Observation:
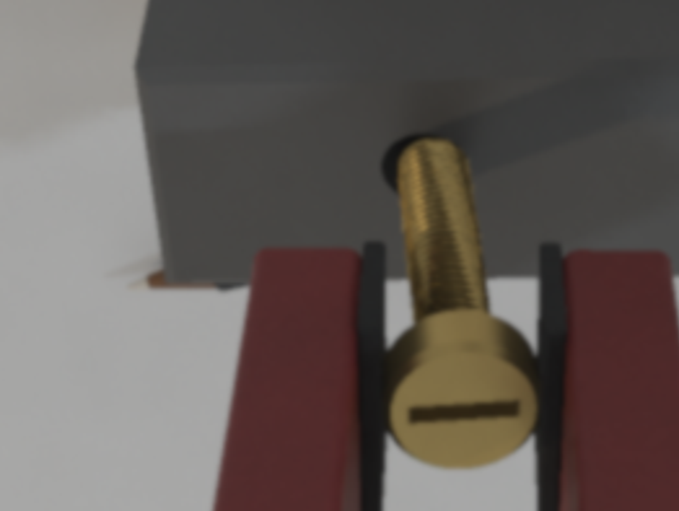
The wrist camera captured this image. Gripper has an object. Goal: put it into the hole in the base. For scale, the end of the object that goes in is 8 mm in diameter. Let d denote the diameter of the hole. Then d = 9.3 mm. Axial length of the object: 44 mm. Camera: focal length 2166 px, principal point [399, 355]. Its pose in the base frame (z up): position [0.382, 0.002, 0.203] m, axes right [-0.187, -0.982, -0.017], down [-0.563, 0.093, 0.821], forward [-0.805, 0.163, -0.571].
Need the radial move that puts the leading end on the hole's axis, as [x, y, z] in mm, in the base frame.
[-1.0, 1.4, 0.3]
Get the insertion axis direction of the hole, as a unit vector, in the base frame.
[-0.23, 0.03, -0.97]
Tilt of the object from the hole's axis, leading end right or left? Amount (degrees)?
left, 4.4 degrees
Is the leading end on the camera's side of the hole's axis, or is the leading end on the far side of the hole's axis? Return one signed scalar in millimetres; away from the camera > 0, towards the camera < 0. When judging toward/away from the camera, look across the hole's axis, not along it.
-1.3
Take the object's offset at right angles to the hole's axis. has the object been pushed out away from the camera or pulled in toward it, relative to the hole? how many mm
pulled in toward the camera, 1.3 mm
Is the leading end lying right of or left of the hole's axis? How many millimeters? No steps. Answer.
right, 1.1 mm
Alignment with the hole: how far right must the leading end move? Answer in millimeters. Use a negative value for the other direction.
-1.1
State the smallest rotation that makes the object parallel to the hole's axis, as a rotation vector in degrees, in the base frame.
[-5, -5, 1]
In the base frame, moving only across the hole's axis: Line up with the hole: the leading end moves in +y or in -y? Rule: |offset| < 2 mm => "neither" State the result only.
neither
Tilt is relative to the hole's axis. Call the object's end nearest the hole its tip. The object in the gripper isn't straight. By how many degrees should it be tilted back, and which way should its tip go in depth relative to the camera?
6.1°, tip toward the camera
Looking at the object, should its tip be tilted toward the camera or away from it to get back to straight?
toward
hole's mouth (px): [422, 167]
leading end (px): [433, 167]
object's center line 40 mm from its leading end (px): [460, 384]
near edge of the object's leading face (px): [433, 137]
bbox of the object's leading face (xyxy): [398, 137, 467, 197]
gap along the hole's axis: 1.7 mm
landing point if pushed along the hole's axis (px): [433, 158]
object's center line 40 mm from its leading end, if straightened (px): [426, 418]
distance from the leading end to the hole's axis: 1.7 mm
